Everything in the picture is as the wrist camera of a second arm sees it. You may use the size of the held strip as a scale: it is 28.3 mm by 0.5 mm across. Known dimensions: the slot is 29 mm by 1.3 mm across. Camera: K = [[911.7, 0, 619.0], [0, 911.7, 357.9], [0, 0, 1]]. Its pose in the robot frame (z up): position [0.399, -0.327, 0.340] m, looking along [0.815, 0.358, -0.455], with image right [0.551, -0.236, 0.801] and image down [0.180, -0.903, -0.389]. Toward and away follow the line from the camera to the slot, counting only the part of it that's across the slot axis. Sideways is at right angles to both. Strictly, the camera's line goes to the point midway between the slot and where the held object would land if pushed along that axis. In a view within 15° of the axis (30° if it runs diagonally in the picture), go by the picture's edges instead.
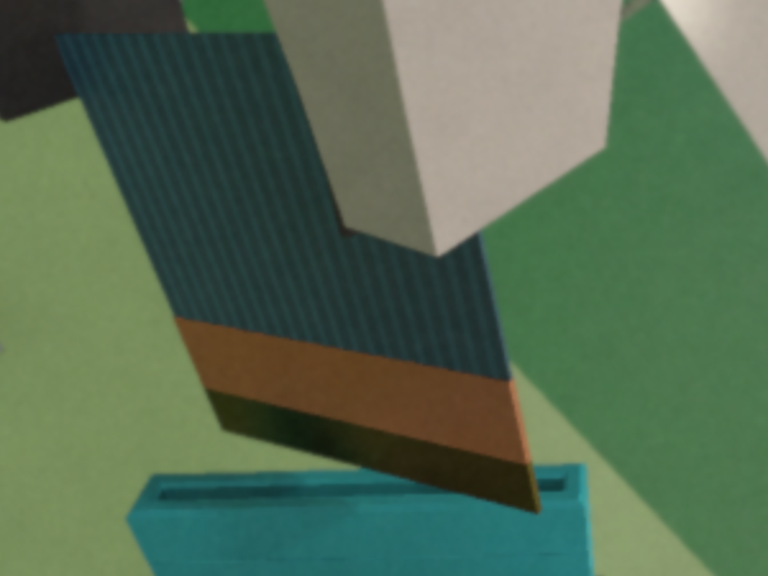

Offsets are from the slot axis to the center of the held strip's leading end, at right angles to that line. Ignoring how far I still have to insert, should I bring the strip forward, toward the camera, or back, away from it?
I should bring it back.
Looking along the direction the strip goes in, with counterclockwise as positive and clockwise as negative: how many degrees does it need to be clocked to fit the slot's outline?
27°
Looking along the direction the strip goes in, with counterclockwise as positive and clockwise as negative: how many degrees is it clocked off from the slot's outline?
-27°
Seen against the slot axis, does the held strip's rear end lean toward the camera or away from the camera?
Away
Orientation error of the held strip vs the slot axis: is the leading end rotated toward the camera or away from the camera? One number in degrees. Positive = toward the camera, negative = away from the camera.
6
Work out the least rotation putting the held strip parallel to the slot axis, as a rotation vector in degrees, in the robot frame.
[5, 3, 3]
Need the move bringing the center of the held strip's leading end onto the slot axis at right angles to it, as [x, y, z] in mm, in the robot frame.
[-0.3, 0.6, -0.9]
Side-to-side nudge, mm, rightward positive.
-0.8 mm
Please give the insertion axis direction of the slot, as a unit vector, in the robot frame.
[0.65, -0.52, -0.56]
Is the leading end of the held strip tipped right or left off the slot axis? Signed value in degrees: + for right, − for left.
3
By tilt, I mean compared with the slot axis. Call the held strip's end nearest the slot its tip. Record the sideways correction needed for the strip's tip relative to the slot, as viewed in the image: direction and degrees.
Left, 3°
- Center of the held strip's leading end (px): [366, 466]
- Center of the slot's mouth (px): [360, 486]
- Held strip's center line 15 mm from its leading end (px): [302, 274]
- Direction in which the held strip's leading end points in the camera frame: [0.12, 0.84, 0.53]
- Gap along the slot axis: 2.3 mm
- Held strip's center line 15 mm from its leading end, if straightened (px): [317, 282]
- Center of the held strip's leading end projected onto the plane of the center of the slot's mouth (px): [373, 490]
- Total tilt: 7°
